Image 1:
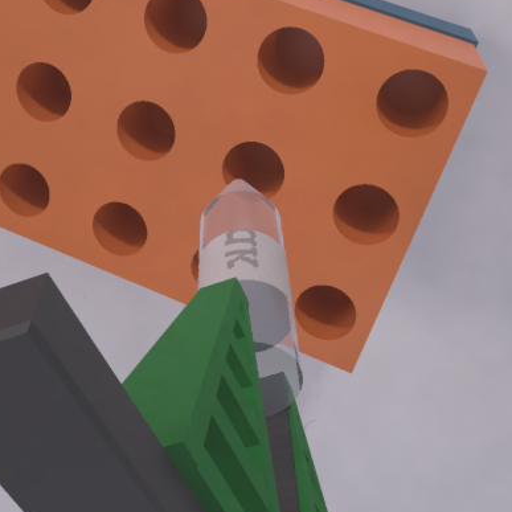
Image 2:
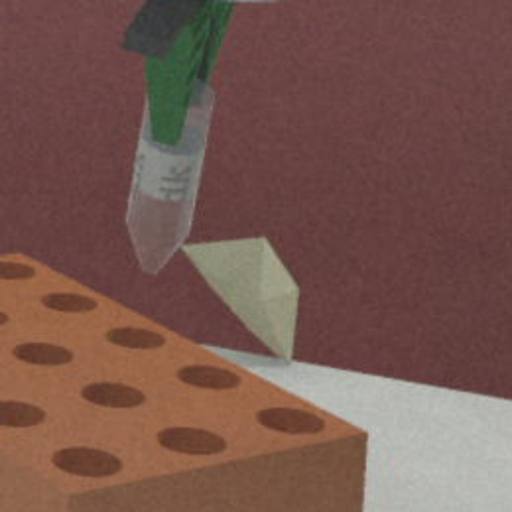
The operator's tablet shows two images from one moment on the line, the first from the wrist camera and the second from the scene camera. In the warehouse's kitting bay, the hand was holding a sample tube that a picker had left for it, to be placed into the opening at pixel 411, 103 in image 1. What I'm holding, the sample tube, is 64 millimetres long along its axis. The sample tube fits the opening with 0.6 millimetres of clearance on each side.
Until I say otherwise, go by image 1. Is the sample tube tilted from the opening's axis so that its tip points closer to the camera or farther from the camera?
Closer
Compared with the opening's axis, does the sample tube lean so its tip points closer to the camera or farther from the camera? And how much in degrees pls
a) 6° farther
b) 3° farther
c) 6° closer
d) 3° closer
c
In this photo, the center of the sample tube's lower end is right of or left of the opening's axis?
Left
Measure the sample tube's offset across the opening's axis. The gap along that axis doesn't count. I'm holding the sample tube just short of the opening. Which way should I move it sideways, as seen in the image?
Right.
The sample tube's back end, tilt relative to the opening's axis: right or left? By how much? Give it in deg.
Right, 18°
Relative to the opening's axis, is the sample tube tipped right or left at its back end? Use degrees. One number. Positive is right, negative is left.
18
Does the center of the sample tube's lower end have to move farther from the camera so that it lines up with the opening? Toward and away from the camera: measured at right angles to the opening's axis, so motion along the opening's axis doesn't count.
No
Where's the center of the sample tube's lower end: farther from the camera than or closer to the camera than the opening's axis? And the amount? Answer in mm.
Farther, 27.3 mm
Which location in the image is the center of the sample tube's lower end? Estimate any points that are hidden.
(238, 187)
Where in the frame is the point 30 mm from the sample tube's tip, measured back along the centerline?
(242, 260)
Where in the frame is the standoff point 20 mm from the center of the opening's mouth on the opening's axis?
(411, 121)
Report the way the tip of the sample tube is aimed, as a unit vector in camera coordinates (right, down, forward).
[-0.01, -0.49, 0.87]
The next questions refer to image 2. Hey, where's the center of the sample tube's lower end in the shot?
(149, 269)
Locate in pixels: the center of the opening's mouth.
(290, 420)
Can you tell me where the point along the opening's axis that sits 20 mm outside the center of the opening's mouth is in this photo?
(294, 355)
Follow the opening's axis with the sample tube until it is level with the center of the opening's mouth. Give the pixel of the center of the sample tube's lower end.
(143, 392)
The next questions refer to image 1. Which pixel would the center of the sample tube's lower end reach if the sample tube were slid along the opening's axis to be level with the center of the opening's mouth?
(268, 144)
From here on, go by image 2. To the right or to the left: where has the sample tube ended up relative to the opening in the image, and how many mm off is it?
To the left, 42.3 mm
